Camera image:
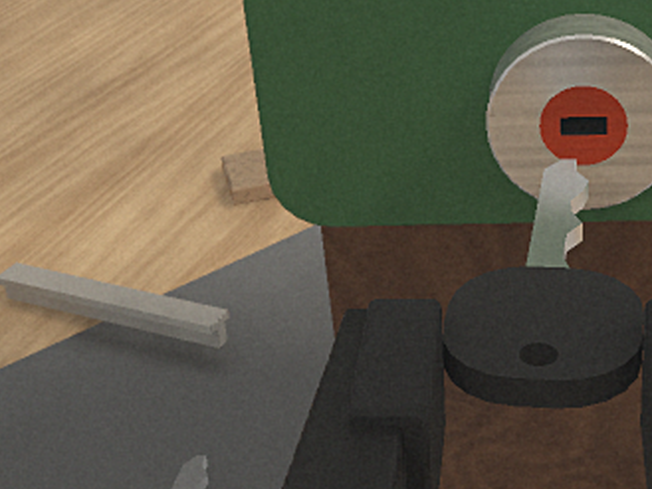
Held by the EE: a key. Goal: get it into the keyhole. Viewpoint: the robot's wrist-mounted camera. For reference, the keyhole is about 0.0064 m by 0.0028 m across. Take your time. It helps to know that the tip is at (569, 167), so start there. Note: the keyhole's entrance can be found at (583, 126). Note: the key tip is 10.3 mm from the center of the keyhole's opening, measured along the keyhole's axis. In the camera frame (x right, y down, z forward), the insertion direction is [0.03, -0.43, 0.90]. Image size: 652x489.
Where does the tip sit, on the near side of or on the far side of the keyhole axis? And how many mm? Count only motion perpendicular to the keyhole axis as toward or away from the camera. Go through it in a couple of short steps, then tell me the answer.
Tip at (569, 167), keyhole at (583, 126)
Gap along the axis ≈ 10.3 mm
Pushed straight in, it lands at (570, 132)
Its miss has a component of 6.6 px to the far side
Scale that way ≈ 6.59 px/mm
Offset = 6.6 / 6.59 = 1.0 mm
Answer: 1.0 mm to the far side
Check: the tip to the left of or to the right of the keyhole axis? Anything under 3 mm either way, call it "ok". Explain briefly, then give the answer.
Tip at (569, 167), keyhole at (583, 126)
Gap along the axis ≈ 10.3 mm
Pushed straight in, it lands at (570, 132)
Its miss has a component of 13.4 px left
Scale that way ≈ 7.36 px/mm
Offset = 13.4 / 7.36 = 1.8 mm
Answer: ok
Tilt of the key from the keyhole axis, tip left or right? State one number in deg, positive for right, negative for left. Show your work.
Tip at (569, 167)
30 mm back along its center line: (550, 294)
If it were straight, that would be at (566, 294)
The difference has a component of 16.3 px left
At about 9.08 px/mm, that's 16.3 / 9.08 = 1.8 mm
Its back end leans asin(1.8 / 30) = 3° that way, so its tip points right
Answer: 3
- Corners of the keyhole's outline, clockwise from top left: (559, 117), (606, 116), (607, 134), (560, 135)
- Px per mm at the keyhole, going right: 7.4
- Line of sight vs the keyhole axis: 26°
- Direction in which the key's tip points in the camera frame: [0.09, -0.42, 0.90]
